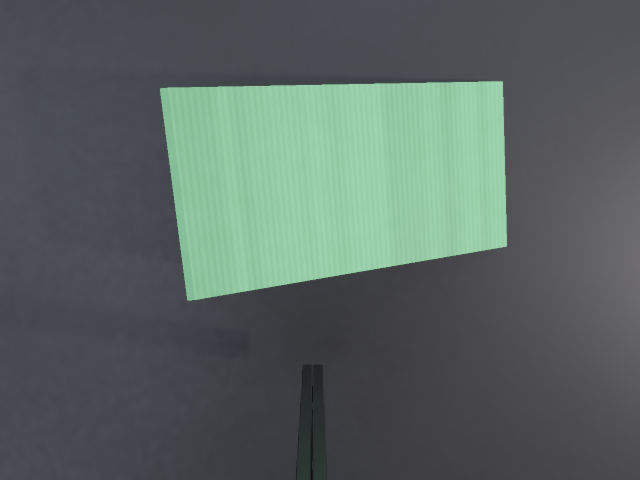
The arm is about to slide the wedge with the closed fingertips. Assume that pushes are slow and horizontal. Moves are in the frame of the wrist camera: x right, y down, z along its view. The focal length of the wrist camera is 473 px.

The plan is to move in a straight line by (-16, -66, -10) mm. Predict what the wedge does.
It slides, and turns clockwise by about 30° (seen from above).

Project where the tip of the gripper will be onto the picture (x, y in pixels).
(258, 164)

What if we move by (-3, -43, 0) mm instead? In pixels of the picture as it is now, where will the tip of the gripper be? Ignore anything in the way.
(302, 243)
